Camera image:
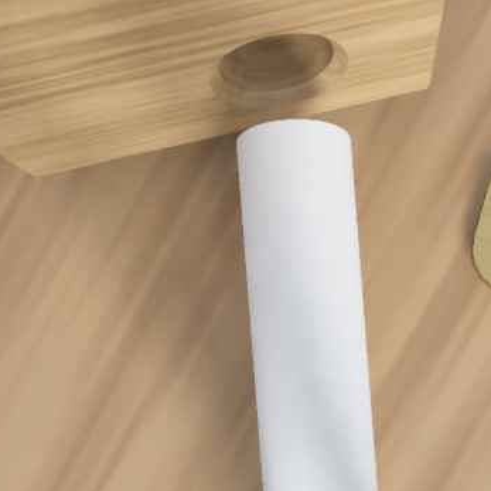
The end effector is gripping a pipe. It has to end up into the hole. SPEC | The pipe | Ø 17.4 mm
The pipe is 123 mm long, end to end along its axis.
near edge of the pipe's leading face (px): (288, 119)
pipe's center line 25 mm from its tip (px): (306, 304)
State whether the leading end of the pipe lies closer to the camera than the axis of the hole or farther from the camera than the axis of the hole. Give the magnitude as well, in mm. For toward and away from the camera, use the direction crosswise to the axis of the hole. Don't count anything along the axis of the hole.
1.9 mm closer
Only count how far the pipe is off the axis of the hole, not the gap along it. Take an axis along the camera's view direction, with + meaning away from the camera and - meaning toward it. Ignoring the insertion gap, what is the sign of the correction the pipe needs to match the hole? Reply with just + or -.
+
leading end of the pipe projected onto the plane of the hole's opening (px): (276, 68)
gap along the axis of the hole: 11.8 mm
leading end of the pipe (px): (294, 143)
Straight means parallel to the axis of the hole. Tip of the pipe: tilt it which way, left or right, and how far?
9° to the left
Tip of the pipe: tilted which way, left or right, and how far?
9° to the right
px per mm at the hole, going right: 6.4
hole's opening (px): (279, 74)
